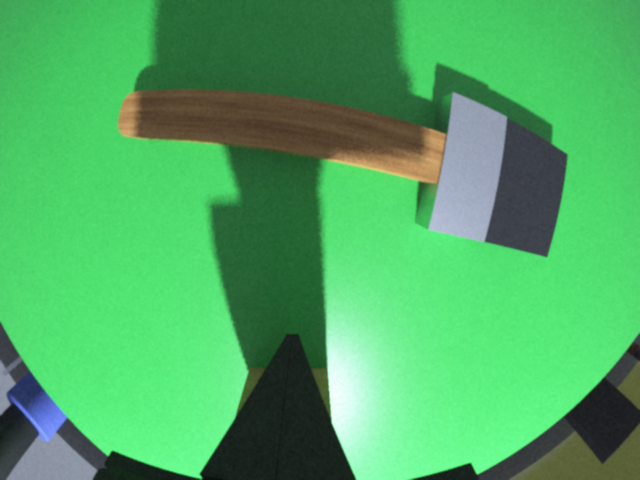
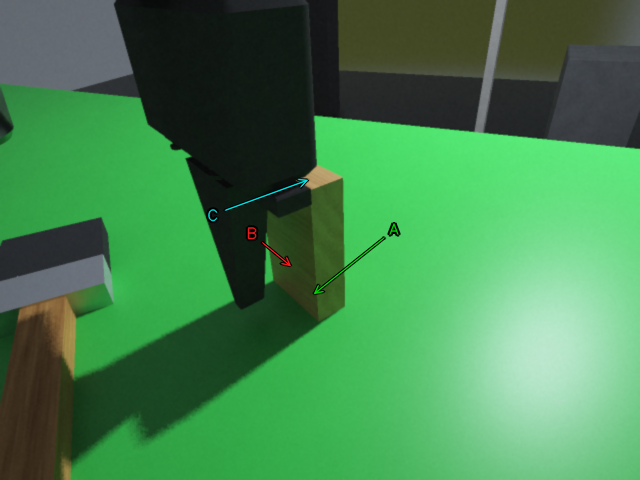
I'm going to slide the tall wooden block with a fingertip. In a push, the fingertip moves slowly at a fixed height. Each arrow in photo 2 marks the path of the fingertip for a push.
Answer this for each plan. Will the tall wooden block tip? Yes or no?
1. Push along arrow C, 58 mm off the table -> Yes
